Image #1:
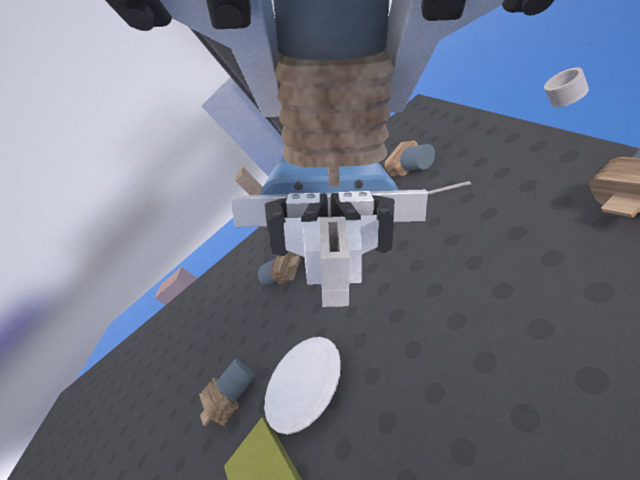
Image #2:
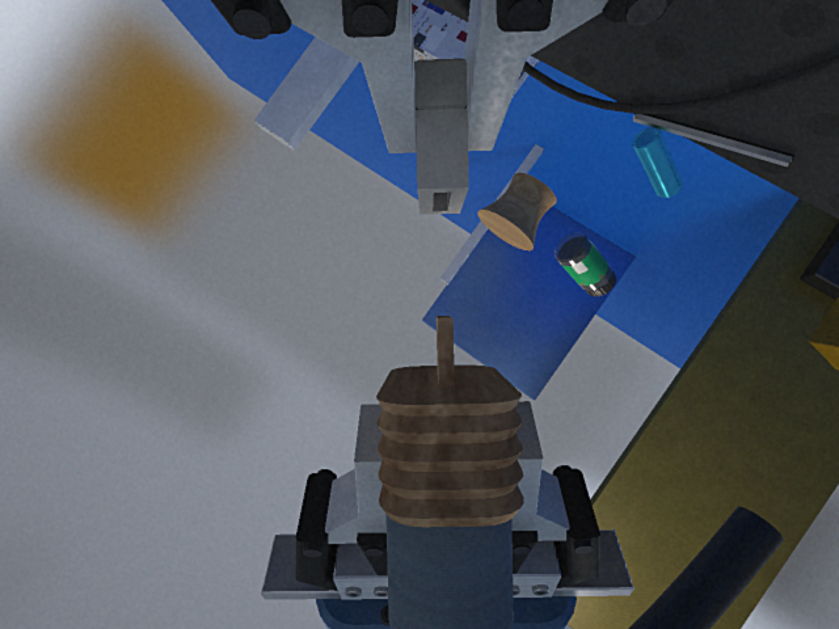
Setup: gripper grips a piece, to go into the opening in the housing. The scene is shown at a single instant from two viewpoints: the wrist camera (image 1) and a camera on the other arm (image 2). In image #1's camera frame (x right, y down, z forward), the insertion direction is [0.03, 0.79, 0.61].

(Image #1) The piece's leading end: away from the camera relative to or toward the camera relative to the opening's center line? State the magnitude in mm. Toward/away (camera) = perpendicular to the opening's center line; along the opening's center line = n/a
0.0 mm
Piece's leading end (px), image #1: (333,173)
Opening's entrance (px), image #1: (333,236)
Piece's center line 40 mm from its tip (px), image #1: (331,20)
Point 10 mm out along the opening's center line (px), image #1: (333,212)
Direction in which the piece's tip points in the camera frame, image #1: [0.03, 0.79, 0.61]
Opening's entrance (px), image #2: (441,202)
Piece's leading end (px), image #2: (443,316)
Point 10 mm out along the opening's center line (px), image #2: (442,250)
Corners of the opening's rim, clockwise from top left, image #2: (433,192), (451,192), (447,211), (432,211)
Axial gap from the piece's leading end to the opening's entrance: 24.1 mm
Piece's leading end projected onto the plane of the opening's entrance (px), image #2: (441,202)
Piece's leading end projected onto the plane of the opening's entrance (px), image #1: (333,236)
